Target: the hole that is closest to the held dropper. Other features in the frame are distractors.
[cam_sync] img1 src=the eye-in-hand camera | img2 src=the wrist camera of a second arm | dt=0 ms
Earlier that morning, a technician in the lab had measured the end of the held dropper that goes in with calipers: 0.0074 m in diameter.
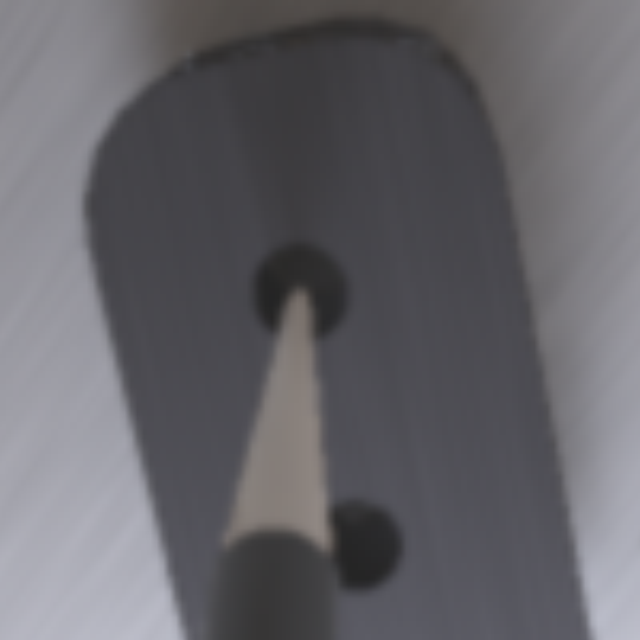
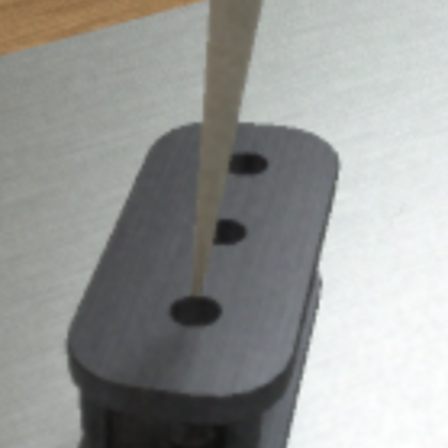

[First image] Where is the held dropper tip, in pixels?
[298, 300]
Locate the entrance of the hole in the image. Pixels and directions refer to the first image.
[300, 293]
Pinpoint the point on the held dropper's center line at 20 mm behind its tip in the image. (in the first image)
[289, 414]
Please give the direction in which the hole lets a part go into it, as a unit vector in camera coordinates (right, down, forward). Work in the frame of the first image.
[0.01, -0.36, 0.93]
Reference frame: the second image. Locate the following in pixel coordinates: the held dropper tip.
[196, 294]
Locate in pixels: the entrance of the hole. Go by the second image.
[195, 311]
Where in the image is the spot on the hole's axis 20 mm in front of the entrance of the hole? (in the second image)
[200, 186]
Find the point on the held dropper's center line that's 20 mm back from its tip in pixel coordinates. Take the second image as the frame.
[215, 151]
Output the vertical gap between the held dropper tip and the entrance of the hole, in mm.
2.8
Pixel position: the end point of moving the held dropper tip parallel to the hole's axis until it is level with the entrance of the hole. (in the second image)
[195, 310]
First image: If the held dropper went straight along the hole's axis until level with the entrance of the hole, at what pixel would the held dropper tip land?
[300, 295]
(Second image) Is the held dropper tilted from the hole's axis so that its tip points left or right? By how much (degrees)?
5 deg left
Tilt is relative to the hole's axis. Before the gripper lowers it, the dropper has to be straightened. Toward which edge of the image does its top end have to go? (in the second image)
Left
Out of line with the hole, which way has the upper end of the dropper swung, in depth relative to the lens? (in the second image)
Away from the lens
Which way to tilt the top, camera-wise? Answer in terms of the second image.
Toward the camera.
